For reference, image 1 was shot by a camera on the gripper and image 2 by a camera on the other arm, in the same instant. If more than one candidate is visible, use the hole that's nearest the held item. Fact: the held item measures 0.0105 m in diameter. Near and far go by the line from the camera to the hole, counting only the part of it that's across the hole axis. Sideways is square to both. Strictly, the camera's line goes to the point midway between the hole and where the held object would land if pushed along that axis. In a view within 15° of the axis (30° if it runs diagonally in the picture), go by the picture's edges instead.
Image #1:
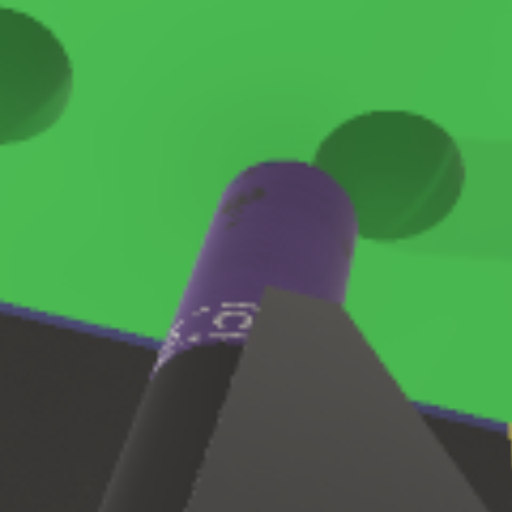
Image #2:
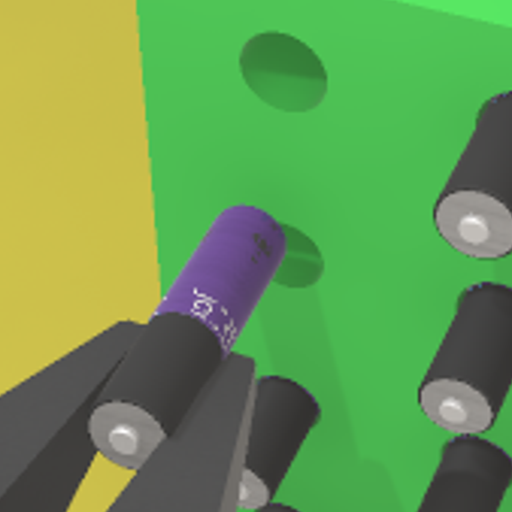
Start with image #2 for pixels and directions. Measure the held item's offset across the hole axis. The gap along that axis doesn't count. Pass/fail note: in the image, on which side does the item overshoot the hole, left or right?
Left
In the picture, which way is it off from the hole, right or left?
left
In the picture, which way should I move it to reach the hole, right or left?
right
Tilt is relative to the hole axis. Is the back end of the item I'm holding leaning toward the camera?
Yes.
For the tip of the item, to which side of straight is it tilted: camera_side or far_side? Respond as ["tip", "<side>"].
["tip", "far_side"]
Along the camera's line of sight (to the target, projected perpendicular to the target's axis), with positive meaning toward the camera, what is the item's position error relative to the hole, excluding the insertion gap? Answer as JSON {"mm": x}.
{"mm": 5.7}
